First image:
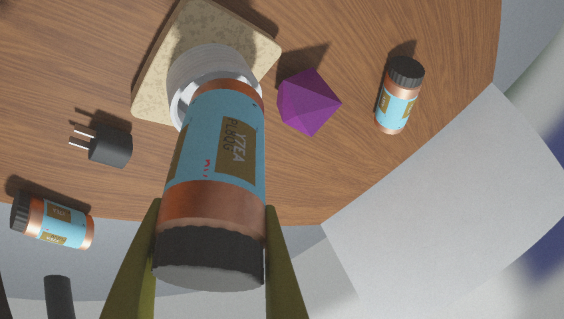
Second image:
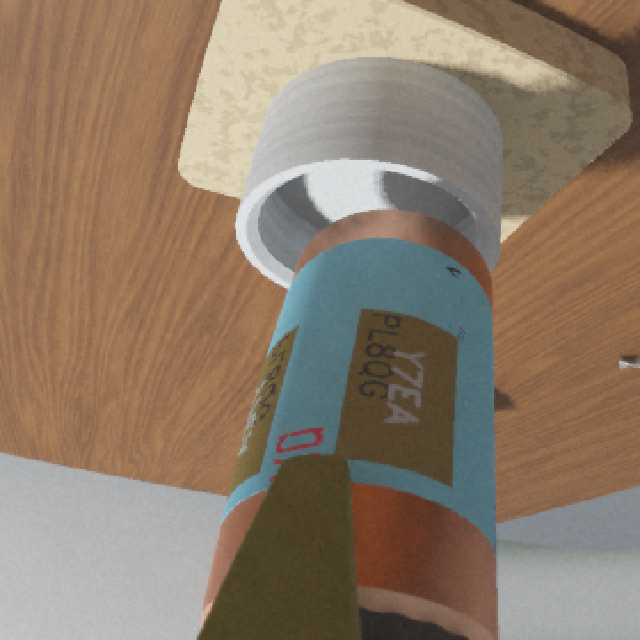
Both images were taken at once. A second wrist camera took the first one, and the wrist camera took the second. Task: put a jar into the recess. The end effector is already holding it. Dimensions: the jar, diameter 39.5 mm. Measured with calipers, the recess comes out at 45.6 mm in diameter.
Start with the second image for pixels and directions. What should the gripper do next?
Swing the jar's back end 3° right and 21° away from the camera, pivoting on its leading end. Shift the jar 6.4 mm left. Then slide it straight in.
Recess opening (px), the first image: (217, 107)
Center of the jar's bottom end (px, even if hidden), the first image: (227, 107)
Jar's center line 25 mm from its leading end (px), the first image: (221, 141)
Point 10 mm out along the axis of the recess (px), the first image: (221, 119)
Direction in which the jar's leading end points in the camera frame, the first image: [-0.05, -0.76, 0.64]
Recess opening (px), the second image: (366, 246)
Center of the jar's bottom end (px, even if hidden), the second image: (393, 287)
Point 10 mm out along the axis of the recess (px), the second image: (361, 289)
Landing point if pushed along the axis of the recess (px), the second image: (397, 254)
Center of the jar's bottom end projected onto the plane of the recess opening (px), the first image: (223, 98)
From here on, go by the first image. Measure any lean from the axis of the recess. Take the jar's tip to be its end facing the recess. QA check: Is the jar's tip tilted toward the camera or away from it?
The tip is tilted 9° away from the camera.
